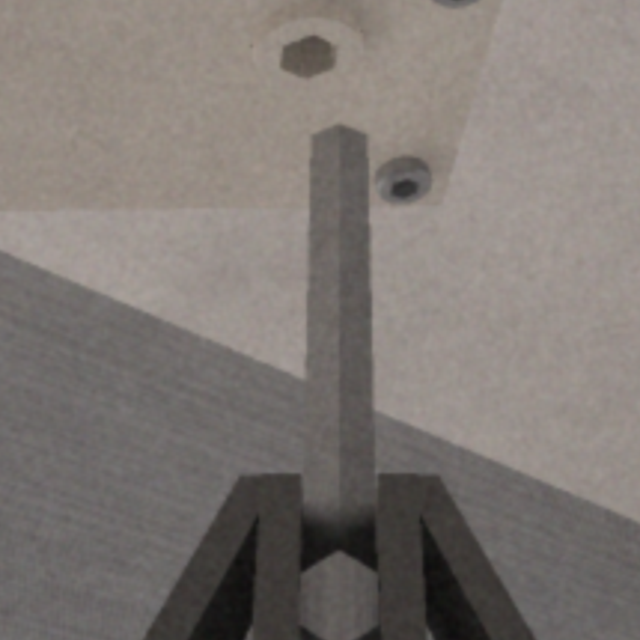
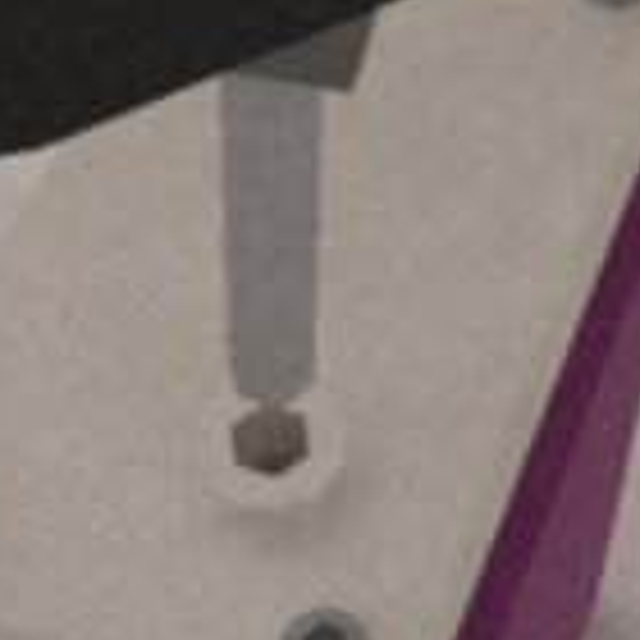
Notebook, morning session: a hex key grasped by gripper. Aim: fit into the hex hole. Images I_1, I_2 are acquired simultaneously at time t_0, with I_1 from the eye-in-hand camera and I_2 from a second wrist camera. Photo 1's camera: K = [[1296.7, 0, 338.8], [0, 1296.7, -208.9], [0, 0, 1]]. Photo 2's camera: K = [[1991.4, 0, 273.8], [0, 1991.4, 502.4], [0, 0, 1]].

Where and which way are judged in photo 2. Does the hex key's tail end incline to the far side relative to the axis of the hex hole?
yes
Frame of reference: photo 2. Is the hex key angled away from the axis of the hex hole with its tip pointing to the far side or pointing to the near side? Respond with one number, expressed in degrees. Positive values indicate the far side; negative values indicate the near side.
-6
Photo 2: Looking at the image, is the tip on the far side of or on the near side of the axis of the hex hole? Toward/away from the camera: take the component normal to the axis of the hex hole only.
near side
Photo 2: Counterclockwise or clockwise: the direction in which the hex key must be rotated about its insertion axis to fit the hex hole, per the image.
clockwise
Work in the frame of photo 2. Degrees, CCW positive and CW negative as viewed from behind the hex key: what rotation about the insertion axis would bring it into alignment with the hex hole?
-8°
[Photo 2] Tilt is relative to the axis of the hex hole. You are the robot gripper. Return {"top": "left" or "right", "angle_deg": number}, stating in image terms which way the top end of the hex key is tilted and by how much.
{"top": "right", "angle_deg": 3}
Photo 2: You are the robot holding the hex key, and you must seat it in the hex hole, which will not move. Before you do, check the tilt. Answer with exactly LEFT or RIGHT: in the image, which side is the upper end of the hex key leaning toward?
RIGHT
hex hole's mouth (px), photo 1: x=309, y=57
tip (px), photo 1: x=339, y=142
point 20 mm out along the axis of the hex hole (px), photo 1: x=333, y=236
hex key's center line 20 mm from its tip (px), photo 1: x=339, y=351
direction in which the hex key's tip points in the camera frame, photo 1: [0.00, -0.58, 0.82]
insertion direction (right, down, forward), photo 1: [-0.12, -0.59, 0.80]
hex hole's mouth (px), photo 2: x=270, y=440
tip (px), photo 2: x=271, y=377
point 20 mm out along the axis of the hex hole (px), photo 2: x=255, y=277
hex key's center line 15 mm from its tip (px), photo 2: x=270, y=218
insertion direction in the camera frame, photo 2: [0.04, 0.47, 0.88]
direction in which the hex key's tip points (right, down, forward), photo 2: [0.00, 0.57, 0.82]
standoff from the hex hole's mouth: 11.1 mm
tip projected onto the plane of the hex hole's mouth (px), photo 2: x=278, y=461
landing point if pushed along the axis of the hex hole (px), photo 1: x=325, y=48
